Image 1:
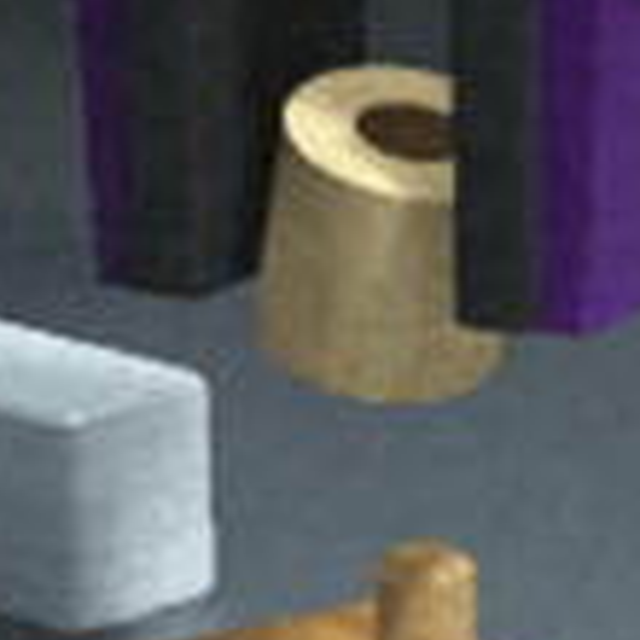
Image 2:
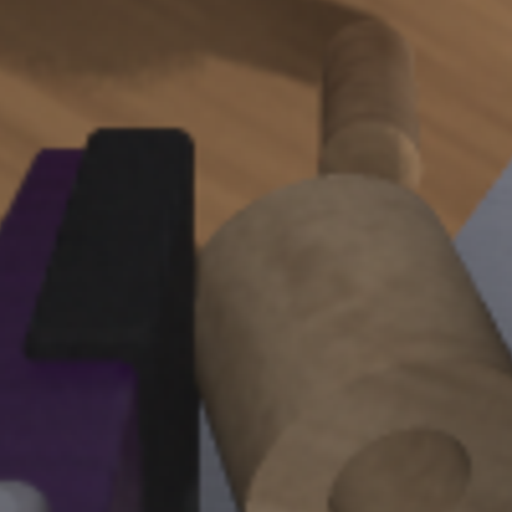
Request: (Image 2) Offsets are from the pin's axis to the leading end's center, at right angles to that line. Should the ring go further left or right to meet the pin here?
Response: right

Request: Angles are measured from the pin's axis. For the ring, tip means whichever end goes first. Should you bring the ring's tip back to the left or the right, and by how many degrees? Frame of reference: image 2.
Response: The right, 17°

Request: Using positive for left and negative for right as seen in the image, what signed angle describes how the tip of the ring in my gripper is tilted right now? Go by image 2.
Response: 17°

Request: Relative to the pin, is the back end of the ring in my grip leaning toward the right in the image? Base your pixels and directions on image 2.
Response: Yes

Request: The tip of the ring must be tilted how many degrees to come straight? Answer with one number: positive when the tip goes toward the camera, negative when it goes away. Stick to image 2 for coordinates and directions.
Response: -10°

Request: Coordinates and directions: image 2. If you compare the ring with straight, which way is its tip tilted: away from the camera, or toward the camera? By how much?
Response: Toward the camera, 10 degrees
